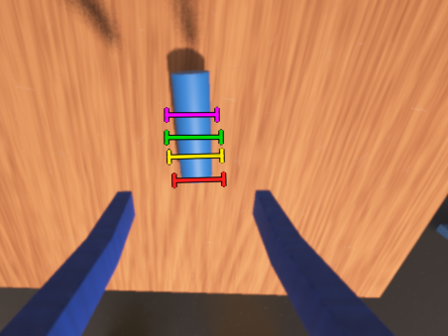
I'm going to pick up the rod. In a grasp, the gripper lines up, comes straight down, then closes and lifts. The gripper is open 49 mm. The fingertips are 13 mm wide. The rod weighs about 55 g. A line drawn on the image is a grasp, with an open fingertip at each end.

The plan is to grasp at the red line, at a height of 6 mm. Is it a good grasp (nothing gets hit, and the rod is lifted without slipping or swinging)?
No.
